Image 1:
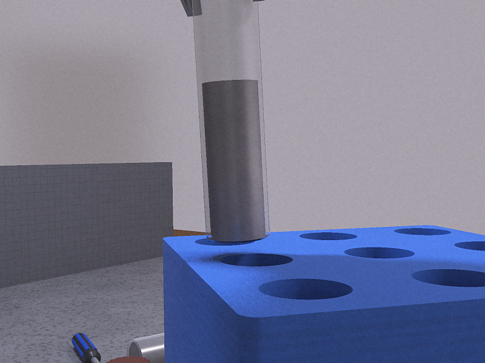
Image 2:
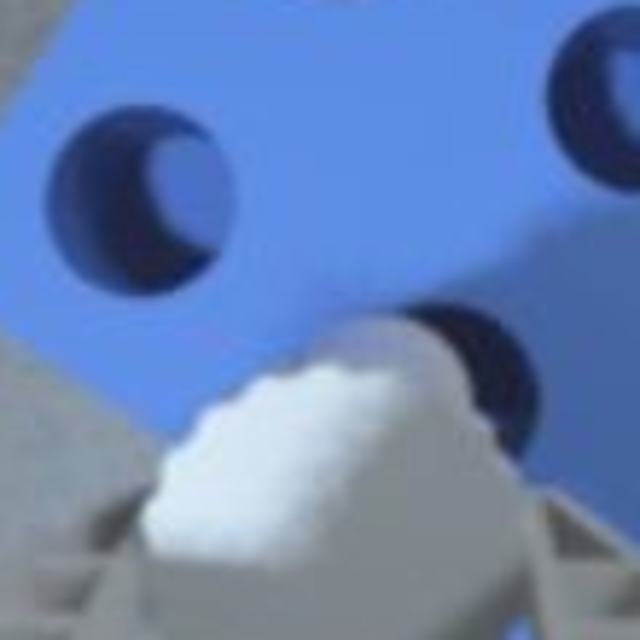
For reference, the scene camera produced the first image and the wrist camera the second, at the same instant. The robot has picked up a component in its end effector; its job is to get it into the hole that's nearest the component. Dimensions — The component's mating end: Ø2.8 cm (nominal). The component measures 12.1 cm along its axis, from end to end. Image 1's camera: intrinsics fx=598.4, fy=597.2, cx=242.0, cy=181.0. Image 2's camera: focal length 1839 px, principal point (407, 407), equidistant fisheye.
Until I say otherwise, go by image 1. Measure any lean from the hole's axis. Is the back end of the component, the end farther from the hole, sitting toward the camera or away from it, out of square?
Toward the camera

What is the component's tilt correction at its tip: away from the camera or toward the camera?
The tip needs 2.8° toward the camera.

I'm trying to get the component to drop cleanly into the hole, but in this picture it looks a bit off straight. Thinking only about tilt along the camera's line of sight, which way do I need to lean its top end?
Away from the camera

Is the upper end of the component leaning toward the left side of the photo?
Yes

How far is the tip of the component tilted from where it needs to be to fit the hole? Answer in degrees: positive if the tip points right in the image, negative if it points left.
+2.5°

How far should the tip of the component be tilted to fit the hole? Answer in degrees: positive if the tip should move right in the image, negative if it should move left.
-2.5°

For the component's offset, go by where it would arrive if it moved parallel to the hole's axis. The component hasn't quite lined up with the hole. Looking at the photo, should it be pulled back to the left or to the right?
It should be pulled back to the right.

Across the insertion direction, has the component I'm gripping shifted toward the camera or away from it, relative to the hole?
It has shifted away from the camera.
